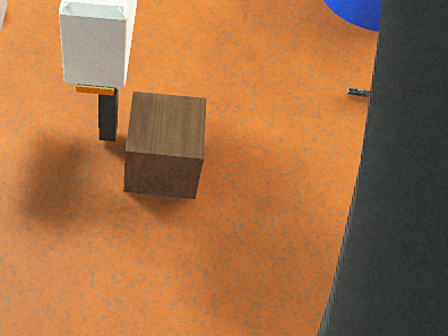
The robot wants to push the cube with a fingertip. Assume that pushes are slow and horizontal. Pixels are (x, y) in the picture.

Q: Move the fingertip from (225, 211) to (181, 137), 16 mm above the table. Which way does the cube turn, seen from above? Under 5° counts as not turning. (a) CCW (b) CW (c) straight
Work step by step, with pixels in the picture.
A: In the picture, it goes mostly up.
The center of mass is at (164, 145). Projected to the push's height, it's at (163, 153).
The push's line passes right of the center of mass.
Pushing up, right of the center of mass, turns it counterclockwise.
Answer: a
